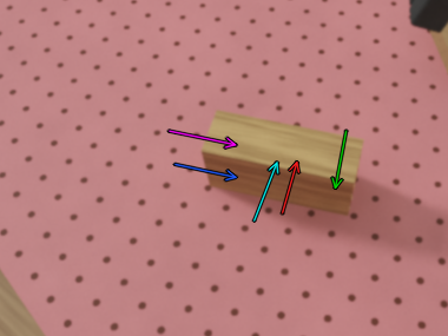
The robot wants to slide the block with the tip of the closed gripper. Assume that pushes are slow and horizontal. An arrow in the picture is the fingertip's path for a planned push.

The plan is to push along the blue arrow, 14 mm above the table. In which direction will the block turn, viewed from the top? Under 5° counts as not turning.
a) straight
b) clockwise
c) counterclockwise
c
